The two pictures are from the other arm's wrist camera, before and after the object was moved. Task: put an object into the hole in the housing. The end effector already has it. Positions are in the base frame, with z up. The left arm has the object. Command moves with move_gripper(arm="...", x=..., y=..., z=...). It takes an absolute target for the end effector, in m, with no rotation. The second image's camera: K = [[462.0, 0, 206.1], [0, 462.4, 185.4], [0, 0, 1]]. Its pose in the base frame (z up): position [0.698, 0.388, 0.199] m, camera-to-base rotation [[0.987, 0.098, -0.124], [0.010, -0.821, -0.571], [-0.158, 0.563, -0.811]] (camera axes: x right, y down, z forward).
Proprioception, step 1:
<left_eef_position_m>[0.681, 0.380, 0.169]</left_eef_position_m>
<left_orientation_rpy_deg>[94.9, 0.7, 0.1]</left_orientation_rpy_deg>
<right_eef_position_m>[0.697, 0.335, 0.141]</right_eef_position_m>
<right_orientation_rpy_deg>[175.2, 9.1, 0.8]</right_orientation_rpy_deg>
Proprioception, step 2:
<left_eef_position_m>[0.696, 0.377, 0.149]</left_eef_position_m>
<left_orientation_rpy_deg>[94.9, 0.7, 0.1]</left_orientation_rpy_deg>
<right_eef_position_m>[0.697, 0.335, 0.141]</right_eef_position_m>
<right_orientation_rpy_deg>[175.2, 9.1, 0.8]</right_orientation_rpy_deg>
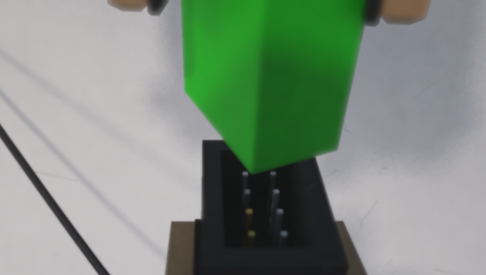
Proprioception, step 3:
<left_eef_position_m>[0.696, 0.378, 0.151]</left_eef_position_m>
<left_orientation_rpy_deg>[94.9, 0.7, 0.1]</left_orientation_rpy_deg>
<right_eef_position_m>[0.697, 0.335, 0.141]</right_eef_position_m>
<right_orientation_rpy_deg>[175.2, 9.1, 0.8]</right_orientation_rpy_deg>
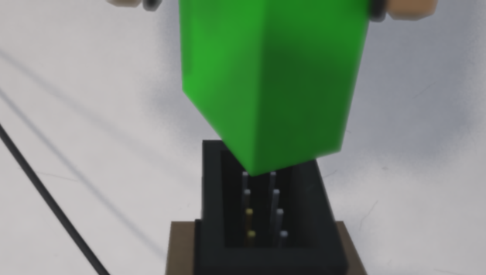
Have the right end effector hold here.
move_gripper(arm="right", x=0.697, y=0.335, z=0.141)

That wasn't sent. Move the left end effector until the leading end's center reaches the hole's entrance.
move_gripper(arm="left", x=0.698, y=0.366, z=0.149)

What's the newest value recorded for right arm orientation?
[175.2, 9.1, 0.8]
